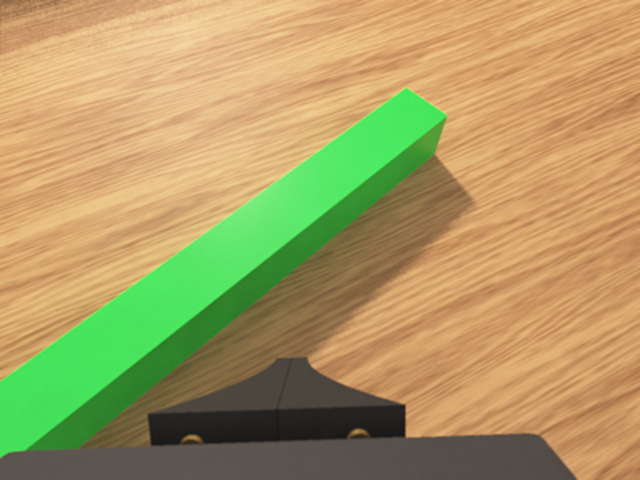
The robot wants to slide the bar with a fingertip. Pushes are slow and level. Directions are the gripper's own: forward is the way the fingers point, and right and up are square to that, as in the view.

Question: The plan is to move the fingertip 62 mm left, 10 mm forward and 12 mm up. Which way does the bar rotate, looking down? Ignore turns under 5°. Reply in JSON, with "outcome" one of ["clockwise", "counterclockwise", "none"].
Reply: {"outcome": "clockwise"}

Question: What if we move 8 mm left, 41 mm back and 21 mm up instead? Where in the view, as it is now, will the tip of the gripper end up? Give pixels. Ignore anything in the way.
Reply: (245, 367)

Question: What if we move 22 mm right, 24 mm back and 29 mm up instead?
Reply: (363, 306)

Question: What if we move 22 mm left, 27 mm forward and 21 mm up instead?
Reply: (237, 285)

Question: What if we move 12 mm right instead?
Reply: (327, 365)
